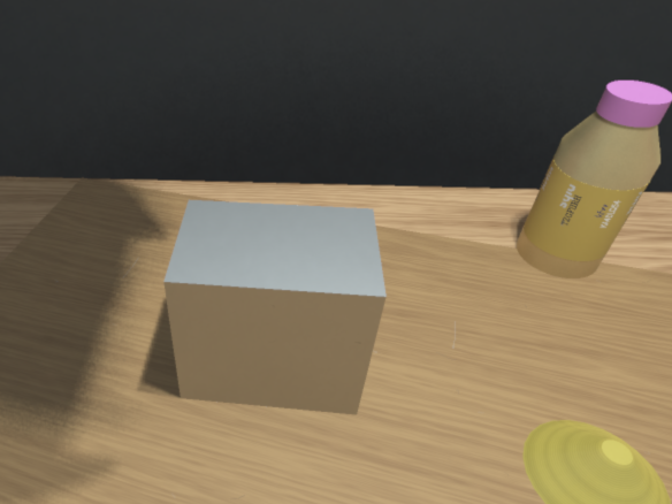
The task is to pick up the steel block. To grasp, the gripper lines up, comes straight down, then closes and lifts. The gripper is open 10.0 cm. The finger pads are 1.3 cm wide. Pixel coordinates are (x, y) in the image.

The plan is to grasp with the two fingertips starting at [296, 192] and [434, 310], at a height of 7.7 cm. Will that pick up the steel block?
No.
